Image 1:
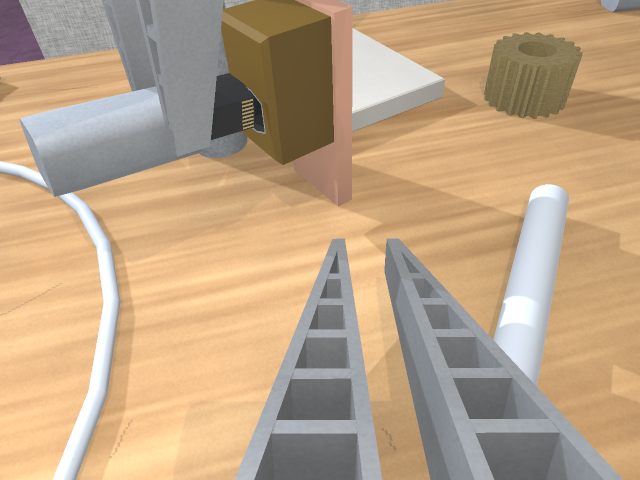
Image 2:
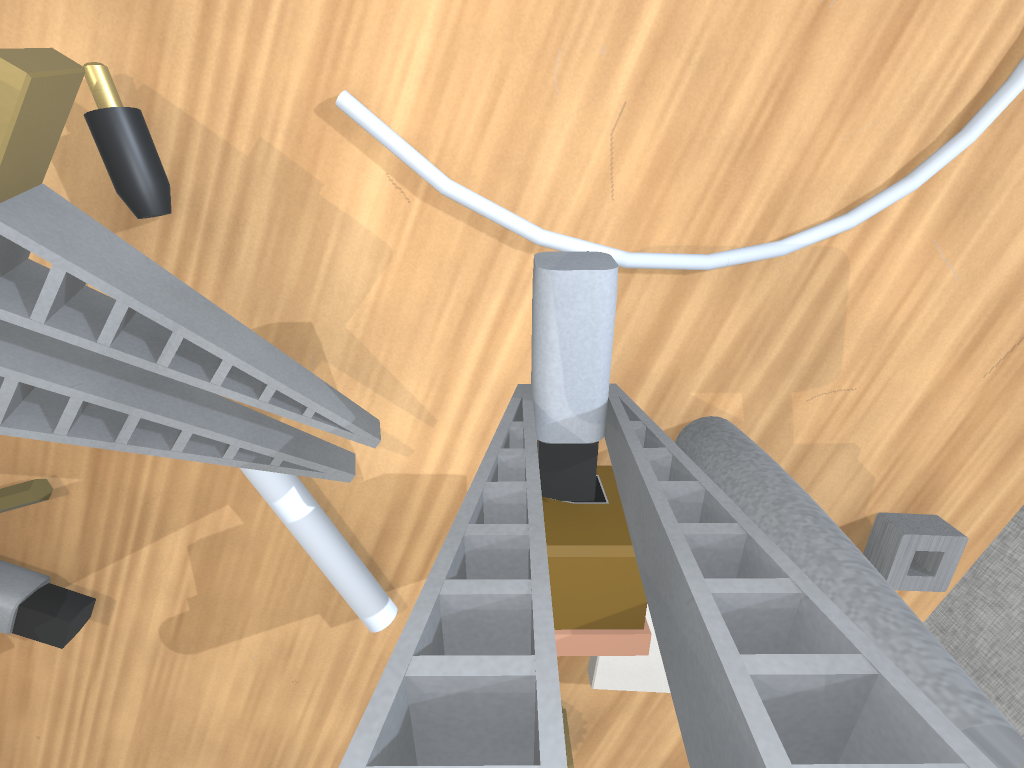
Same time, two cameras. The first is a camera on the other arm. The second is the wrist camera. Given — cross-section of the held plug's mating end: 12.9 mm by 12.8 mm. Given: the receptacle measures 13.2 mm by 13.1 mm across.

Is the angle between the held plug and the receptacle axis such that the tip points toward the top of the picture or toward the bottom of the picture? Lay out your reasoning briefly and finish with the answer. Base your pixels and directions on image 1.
Tip at (242, 103)
50 mm back along its center line: (57, 152)
If it were straight, that would be at (64, 170)
The difference has a component of 18.8 px toward the top of the picture
At about 4.44 px/mm, that's 18.8 / 4.44 = 4.2 mm
Its rear end leans asin(4.2 / 50) = 5° that way, so its tip points toward the bottom of the picture
Answer: Down
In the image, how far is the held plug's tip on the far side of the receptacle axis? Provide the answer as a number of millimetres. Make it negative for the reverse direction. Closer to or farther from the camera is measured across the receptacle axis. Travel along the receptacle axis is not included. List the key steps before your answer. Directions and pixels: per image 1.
Image 1: tip at (242, 103), receptacle at (251, 109)
Image 2: tip at (563, 484), receptacle at (576, 488)
Let g be the gap along the axis, d the offset away from image 1's camera, and s the offset downward in image 1
s ≈ -2.7 mm
In image 1 it looks 1.6 mm out along the axis: 0.92 g + 0.38 d = 1.6
In image 2 it looks -3.0 mm across the axis (right is positive): 0.75 d - 0.66 s = -3.0
Solving: g = 4.4 mm, d = -6.4 mm
Answer: -6.4
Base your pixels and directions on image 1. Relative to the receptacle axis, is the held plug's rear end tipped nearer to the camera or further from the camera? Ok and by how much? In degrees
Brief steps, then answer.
If it were straight, the held plug would be seen about 68° from end-on
It's seen about 63° from end-on
Its rear end leans 68 - 63 = 5° nearer to the camera, so its tip points further from the camera
Answer: Nearer, 5 deg
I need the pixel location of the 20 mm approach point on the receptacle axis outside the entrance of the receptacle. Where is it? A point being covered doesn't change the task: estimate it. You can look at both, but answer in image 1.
(190, 133)
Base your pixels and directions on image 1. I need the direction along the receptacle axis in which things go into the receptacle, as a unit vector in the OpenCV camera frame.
[0.81, -0.44, 0.39]
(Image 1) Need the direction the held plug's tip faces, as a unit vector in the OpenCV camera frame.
[0.80, -0.37, 0.48]
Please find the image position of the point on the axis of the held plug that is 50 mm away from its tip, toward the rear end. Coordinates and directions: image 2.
(573, 282)
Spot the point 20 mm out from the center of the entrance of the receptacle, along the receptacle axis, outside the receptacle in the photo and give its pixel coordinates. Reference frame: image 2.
(581, 416)
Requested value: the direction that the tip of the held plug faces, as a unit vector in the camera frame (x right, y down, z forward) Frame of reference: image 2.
[0.00, 0.90, 0.44]
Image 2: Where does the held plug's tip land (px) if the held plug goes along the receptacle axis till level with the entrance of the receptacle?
(562, 500)
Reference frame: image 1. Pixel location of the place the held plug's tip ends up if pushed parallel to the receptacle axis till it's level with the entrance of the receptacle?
(256, 98)
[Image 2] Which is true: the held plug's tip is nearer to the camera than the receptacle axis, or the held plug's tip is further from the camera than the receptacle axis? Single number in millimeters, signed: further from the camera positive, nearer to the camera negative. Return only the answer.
-6.2
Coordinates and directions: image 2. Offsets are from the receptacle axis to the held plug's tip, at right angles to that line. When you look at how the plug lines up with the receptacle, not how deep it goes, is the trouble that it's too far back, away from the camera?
No
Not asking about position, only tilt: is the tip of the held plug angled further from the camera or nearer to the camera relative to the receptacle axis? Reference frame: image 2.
Further
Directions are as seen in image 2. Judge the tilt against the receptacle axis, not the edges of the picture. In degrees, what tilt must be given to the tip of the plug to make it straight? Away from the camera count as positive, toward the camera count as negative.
-7°
